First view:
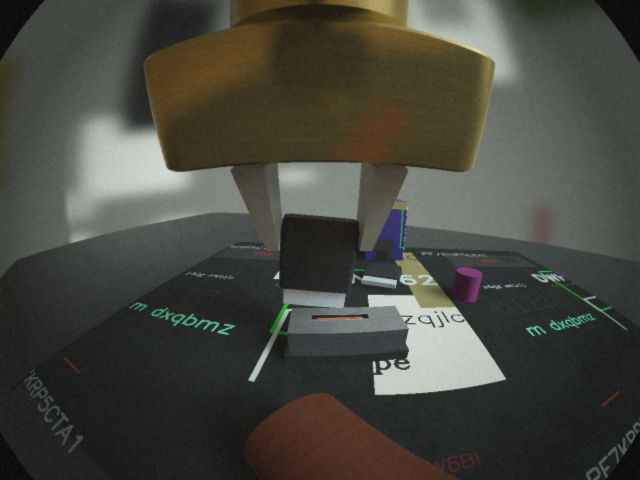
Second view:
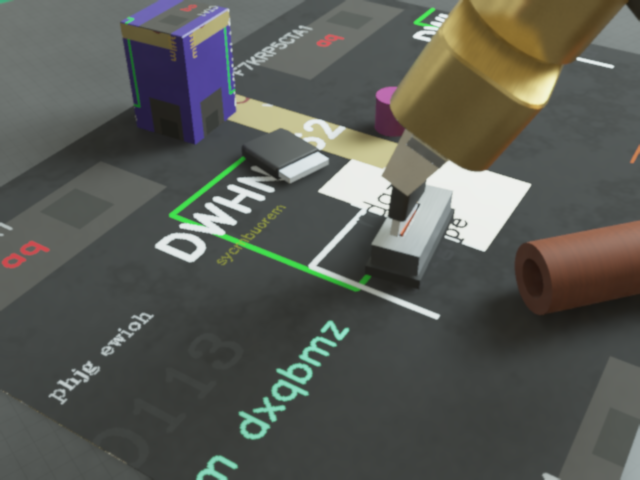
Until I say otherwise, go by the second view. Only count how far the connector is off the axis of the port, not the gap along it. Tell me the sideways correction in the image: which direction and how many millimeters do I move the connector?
Right, 2.3 mm
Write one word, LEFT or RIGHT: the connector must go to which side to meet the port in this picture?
RIGHT
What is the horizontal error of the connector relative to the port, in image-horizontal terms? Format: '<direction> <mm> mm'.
left 2.3 mm
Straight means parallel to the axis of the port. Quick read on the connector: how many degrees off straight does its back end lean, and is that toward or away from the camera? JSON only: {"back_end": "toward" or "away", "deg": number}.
{"back_end": "away", "deg": 4}
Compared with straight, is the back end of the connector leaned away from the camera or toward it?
Away from the camera
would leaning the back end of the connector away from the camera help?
no
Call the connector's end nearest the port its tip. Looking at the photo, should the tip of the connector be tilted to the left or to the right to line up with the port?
To the right.
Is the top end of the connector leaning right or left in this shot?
Right.
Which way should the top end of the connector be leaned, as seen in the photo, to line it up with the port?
Left
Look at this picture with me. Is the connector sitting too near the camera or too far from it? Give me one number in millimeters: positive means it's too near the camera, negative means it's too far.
+15.6 mm
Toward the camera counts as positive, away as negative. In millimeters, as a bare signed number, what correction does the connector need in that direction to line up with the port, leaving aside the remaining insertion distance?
-15.6
